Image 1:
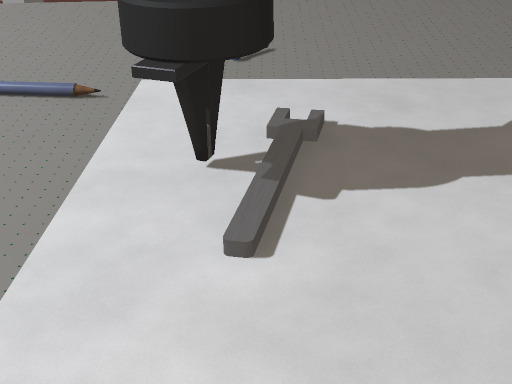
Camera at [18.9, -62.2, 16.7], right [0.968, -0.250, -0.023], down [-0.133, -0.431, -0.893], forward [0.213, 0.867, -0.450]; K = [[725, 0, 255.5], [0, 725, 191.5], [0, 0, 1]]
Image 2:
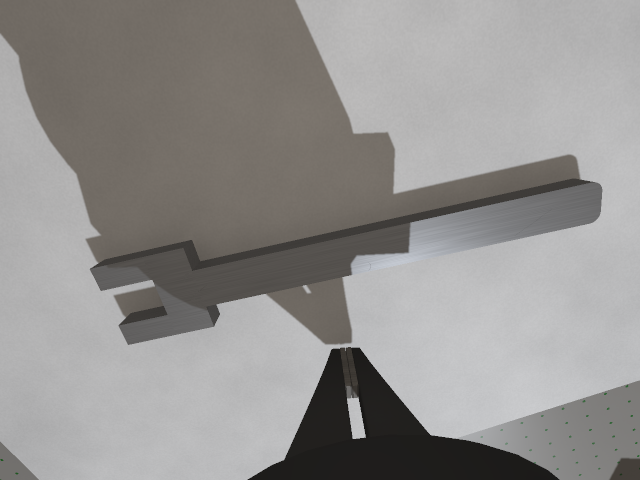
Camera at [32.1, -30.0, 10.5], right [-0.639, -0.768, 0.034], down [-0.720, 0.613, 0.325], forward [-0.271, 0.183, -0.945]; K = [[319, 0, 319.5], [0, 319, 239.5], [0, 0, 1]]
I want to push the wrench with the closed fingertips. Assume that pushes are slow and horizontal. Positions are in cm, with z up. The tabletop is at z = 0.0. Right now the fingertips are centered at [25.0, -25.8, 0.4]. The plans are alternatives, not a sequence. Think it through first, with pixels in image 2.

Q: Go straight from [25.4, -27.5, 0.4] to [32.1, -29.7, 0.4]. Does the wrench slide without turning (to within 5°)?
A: Center of mass: [324, 256]
Path: [372, 321] to [299, 137]
Looking along the push, its line passes 0.7 cm right of the center of mass.
Pushing on the right turns it counterclockwise.
Answer: No.

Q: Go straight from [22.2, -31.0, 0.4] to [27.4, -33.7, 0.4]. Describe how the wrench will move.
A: Center of mass: [324, 256]
Path: [498, 326] to [491, 171]
Looking along the push, its line passes 5.8 cm right of the center of mass.
Pushing on the right turns it counterclockwise.
Answer: It slides, and turns counterclockwise by about 15° (seen from above).

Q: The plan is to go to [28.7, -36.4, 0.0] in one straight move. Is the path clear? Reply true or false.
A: Path of the gripper's tip: [345, 353] to [540, 77]
Height above the table: 0.4 cm to 0.0 cm
After 4.2 cm, a finger hits the wrench at [393, 264].
Answer: false

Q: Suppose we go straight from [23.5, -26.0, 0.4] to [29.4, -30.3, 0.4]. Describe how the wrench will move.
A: Center of mass: [324, 256]
Path: [370, 375] to [368, 192]
Looking along the push, its line passes 1.5 cm right of the center of mass.
Pushing on the right turns it counterclockwise.
Answer: It slides, and turns counterclockwise by about 20° (seen from above).

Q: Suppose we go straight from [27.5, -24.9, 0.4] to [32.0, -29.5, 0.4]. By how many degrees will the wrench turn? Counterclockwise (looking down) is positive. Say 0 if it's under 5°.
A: Center of mass: [324, 256]
Path: [284, 324] to [297, 142]
Looking along the push, its line passes 1.2 cm left of the center of mass.
Pushing on the left turns it clockwise.
Answer: -31

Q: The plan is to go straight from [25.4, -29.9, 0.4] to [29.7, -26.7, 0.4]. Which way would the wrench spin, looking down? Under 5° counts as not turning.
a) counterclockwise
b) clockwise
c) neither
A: Center of mass: [324, 256]
Path: [427, 283] to [279, 253]
Looking along the push, its line passes 0.2 cm left of the center of mass.
That leaves almost no lever to turn it.
Answer: c
